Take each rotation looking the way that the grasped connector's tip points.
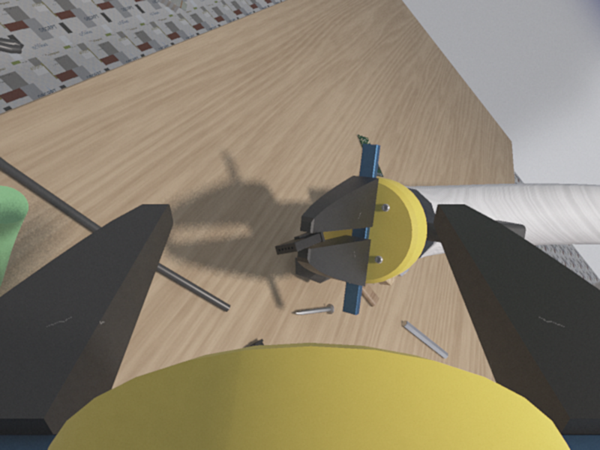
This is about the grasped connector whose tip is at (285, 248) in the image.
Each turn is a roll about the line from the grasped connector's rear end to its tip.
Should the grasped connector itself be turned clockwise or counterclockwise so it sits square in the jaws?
counterclockwise
